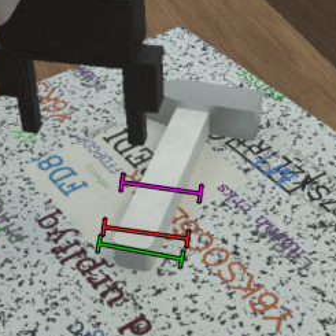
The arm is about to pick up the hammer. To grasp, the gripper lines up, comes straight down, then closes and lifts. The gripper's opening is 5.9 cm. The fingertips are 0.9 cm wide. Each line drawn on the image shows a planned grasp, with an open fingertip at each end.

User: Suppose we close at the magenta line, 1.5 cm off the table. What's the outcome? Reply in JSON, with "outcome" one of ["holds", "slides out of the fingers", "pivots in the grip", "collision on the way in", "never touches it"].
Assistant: {"outcome": "pivots in the grip"}
